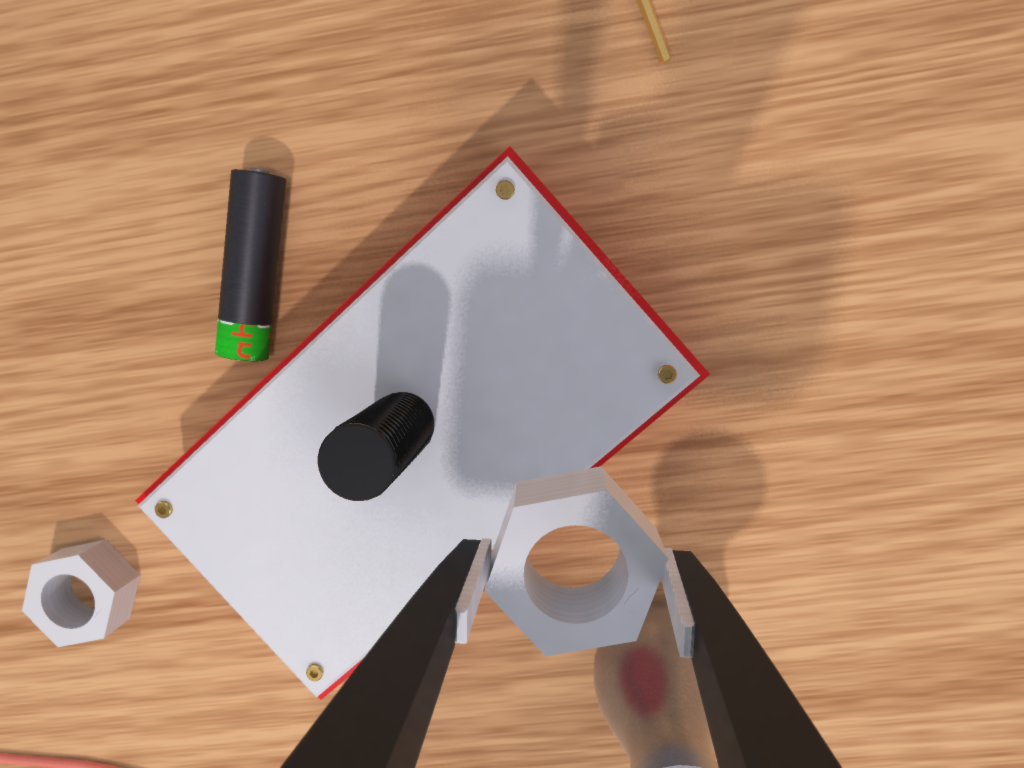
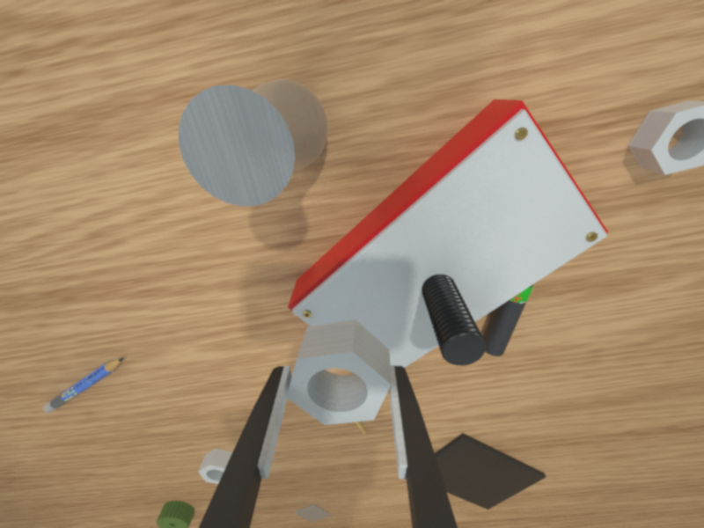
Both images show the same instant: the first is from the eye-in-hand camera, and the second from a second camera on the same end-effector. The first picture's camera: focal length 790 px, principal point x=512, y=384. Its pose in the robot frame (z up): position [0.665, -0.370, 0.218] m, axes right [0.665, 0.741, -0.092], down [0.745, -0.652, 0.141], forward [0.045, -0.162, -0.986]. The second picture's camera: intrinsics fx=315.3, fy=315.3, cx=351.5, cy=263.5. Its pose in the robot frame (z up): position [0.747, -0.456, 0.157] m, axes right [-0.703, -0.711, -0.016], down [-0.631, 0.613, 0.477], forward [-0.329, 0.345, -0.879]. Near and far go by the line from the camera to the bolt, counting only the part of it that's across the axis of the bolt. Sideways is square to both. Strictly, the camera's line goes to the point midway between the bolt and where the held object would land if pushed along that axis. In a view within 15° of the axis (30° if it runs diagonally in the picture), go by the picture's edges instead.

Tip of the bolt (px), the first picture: x=355, y=463
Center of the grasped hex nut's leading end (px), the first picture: x=572, y=542
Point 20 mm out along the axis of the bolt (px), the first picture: x=321, y=491
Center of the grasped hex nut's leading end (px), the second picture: x=342, y=355
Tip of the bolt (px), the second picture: x=464, y=351
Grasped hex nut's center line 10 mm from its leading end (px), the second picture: x=338, y=380
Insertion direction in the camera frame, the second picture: [0.02, -0.48, 0.88]
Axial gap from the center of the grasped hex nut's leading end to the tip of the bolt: 11.5 mm
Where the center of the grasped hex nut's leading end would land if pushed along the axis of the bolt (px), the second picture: x=343, y=330
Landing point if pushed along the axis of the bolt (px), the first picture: x=573, y=522
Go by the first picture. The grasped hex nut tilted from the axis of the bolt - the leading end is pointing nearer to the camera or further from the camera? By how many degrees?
0 degrees
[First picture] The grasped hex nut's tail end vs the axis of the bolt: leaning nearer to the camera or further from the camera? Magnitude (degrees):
0 degrees
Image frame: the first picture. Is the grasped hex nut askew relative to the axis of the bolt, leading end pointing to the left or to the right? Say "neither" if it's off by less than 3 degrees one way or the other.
Left
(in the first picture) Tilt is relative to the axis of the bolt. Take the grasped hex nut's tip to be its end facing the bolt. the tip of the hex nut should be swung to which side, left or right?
right
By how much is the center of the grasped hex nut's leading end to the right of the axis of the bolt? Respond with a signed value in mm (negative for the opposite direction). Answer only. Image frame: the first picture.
+41.9
